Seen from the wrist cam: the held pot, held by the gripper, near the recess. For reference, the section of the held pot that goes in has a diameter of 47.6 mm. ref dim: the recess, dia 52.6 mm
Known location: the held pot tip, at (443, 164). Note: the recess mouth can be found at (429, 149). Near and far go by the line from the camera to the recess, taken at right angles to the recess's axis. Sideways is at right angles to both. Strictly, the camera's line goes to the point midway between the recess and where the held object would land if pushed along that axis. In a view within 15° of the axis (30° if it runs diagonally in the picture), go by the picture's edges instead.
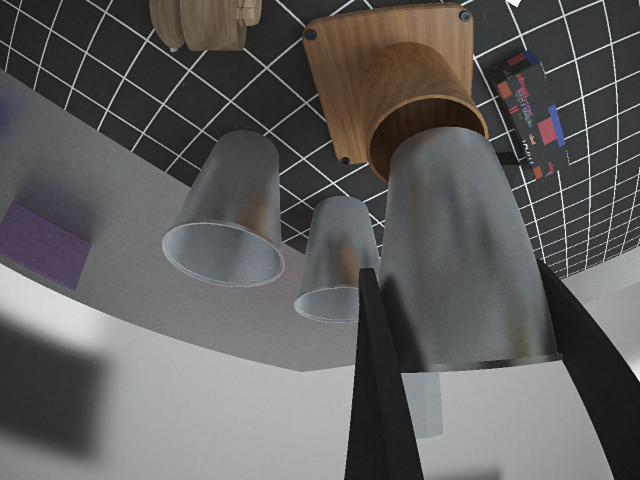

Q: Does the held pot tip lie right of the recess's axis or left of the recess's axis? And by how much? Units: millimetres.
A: right, 3.8 mm
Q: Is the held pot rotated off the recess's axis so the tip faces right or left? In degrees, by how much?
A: right, 7°
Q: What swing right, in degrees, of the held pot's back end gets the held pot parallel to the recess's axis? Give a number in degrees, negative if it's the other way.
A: +7
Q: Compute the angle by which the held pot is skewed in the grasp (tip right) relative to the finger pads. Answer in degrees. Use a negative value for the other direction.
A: +5
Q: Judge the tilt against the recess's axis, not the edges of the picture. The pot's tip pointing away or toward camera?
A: toward
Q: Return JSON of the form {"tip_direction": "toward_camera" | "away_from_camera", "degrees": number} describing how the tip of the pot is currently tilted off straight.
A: {"tip_direction": "toward_camera", "degrees": 7}
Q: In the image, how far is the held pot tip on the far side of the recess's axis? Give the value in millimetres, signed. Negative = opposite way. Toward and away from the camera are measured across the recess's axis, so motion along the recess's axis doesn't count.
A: +7.2
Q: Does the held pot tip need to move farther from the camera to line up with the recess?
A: no
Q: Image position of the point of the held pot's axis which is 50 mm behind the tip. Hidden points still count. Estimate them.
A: (457, 273)
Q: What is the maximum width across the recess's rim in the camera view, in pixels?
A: 117 px
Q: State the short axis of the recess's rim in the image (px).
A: 89 px
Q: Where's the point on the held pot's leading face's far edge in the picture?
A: (451, 191)
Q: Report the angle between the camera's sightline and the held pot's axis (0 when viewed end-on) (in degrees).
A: 53°
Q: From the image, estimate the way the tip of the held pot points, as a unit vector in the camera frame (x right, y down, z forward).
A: [0.06, -0.91, 0.40]
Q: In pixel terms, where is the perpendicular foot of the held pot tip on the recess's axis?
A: (431, 155)
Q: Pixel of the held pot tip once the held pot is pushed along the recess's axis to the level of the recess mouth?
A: (440, 157)
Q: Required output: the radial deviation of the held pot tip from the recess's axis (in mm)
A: 8.1 mm
